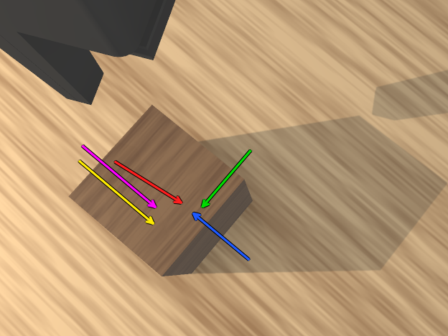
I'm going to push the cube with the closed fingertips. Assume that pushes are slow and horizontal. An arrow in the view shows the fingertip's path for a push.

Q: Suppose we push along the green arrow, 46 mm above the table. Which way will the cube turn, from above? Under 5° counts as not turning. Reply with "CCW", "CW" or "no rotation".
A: CW
